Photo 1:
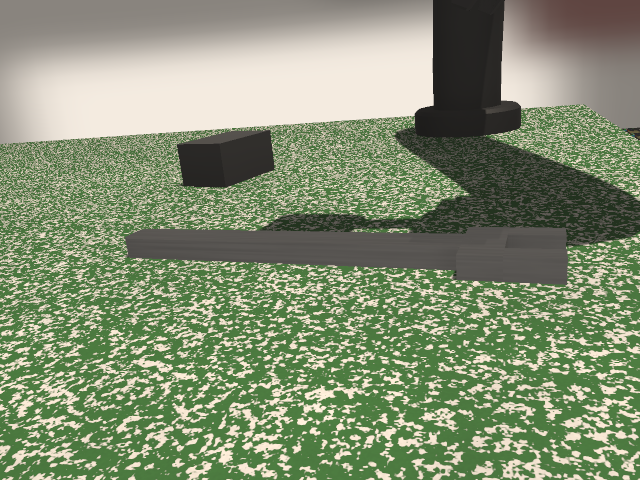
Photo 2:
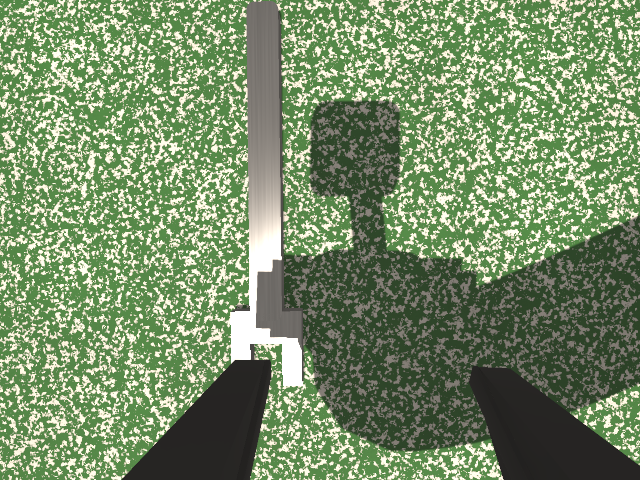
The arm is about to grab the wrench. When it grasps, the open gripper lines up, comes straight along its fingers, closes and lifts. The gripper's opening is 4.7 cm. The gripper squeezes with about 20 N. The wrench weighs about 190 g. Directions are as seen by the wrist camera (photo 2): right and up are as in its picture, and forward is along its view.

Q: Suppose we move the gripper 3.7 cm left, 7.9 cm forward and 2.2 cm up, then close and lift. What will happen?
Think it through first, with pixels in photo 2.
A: Open fingertips: [214, 258] and [317, 261]
Their height above the table: 0.6 cm
Way in: clear.
The fingers overlap it by 0.4 cm from their tips.
Width at the pads: 1.3 cm
Once gripped, the pads press on it head-on.
Weight: about 190 g
Center of mass: [266, 211]
The pads can hold that.
Answer: It's held firmly, and lifts cleanly.

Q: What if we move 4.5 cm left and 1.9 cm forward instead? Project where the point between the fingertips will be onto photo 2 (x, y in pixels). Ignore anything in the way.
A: [207, 346]

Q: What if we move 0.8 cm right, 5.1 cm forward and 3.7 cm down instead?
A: [373, 419]

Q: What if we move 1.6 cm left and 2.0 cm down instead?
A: [301, 453]

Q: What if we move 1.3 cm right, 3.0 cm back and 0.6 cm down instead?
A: [481, 474]

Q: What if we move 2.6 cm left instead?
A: [260, 370]

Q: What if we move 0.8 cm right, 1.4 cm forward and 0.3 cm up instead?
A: [392, 341]

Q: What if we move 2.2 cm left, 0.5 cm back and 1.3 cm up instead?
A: [272, 318]
